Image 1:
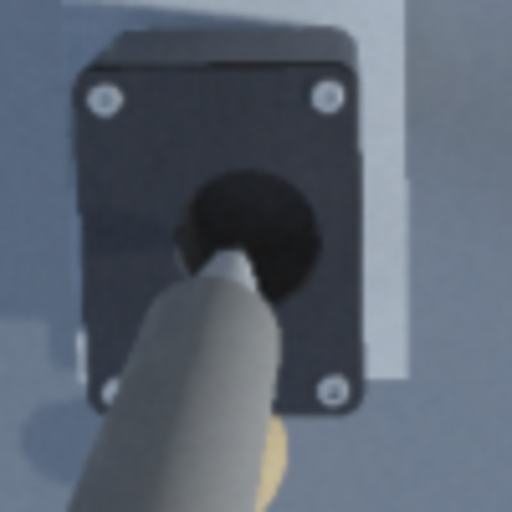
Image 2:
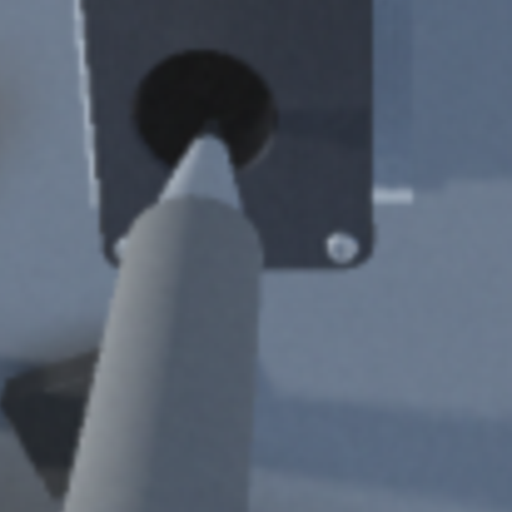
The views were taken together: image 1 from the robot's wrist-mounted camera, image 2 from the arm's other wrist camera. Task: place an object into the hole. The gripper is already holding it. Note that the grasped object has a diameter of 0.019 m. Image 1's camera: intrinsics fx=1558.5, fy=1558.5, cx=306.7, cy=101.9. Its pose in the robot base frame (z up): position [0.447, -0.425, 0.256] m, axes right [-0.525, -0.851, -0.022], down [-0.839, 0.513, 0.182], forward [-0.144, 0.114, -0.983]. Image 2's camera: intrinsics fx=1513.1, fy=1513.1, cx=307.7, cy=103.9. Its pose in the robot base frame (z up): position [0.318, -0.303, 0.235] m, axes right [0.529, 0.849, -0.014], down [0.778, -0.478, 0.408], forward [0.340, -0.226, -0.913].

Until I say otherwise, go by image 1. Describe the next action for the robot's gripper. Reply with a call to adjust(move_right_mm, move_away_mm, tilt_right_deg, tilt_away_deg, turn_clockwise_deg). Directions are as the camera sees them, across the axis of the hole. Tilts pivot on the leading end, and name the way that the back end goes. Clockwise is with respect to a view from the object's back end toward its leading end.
adjust(1.5, -0.4, 1, -1, 0)
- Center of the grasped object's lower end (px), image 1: [236, 247]
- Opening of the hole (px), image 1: [247, 242]
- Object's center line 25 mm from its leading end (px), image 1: [223, 296]
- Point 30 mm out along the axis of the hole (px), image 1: [235, 297]
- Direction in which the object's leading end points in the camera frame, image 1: [0.04, -0.20, 0.98]
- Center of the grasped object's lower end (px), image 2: [212, 125]
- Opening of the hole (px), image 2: [204, 117]
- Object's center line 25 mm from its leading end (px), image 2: [202, 192]
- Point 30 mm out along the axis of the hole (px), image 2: [188, 201]
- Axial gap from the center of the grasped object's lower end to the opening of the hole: 3.0 mm
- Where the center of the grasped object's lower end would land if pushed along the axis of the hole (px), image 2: [213, 117]
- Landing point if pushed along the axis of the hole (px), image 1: [237, 242]
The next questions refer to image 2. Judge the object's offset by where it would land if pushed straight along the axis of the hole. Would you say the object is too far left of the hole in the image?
No
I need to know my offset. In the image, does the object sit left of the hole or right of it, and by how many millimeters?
Right of it, 1.6 mm
